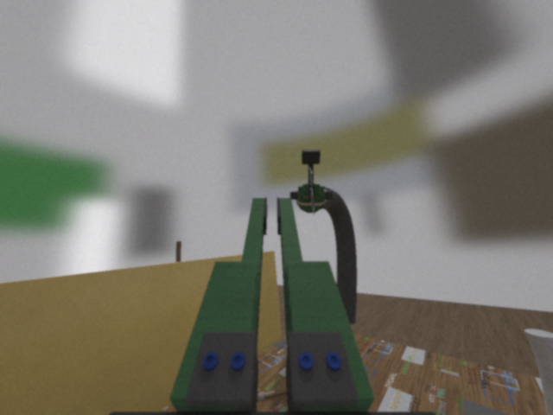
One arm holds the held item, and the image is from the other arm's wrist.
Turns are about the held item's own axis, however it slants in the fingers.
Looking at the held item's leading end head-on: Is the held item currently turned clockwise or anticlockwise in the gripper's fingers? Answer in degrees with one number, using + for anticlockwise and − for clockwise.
+2.7

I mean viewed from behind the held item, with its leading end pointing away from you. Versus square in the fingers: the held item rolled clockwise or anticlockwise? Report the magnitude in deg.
Clockwise, 2.7°
